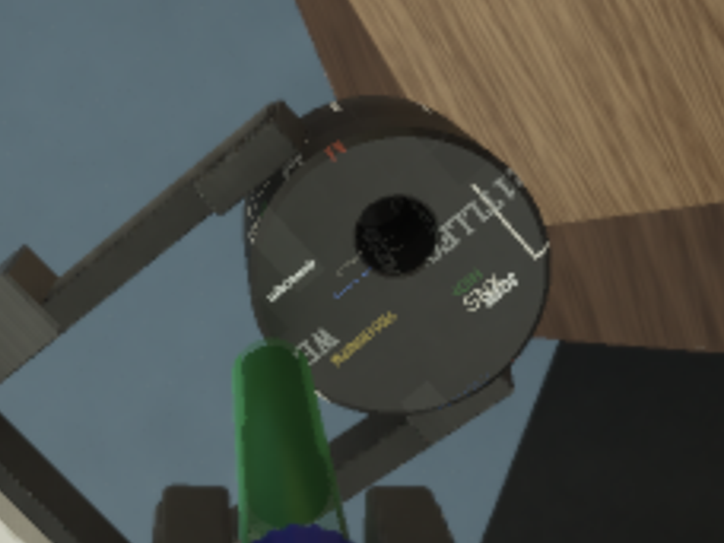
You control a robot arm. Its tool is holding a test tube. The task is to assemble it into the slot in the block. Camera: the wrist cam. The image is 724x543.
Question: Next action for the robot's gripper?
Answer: Move the test tube 31.4 mm to the right and 14.3 mm toward the viewer. Then push it straight in.
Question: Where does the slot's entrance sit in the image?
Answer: (397, 236)
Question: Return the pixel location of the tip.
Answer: (271, 373)
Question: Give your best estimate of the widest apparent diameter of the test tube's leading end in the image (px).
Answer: 71 px
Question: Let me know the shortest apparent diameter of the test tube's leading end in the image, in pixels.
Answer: 66 px
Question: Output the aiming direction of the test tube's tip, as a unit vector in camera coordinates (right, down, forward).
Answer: [0.01, -0.23, 0.97]
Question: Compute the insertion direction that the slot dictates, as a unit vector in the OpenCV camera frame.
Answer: [0.01, -0.23, 0.97]
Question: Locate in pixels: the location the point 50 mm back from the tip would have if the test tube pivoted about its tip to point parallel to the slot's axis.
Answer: (289, 500)
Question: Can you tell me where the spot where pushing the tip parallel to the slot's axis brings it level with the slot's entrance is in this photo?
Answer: (267, 351)
